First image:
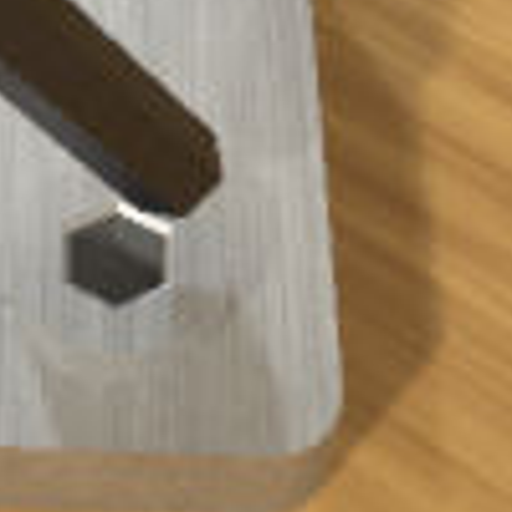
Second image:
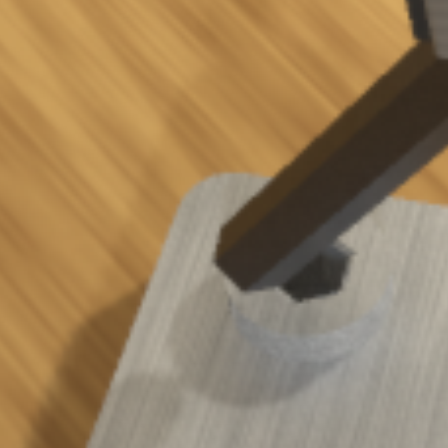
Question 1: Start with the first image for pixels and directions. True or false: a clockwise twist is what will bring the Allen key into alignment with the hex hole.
True
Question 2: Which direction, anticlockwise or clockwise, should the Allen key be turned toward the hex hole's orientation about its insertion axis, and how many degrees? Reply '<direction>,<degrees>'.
clockwise,6
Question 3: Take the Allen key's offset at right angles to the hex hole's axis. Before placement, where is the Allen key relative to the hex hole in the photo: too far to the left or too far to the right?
It's too far to the right.
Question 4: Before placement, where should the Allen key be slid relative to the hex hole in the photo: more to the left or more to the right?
It should be slid more to the left.
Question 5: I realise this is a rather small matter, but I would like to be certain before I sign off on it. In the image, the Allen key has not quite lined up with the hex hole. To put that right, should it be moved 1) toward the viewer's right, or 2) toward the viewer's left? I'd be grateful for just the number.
2
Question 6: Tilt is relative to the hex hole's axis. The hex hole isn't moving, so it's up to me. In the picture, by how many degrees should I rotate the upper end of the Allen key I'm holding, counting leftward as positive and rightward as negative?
-31°
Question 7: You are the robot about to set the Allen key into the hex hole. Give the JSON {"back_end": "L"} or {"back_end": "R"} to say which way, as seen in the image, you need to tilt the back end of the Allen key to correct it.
{"back_end": "R"}
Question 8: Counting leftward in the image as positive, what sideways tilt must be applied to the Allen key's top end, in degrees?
-31°
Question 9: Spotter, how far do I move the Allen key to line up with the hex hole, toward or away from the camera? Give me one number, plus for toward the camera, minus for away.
+4.5 mm
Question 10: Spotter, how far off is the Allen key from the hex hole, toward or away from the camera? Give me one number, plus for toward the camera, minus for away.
-4.5 mm
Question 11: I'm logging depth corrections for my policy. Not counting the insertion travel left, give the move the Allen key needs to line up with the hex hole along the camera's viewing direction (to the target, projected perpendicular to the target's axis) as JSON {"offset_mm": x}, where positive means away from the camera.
{"offset_mm": -4.5}
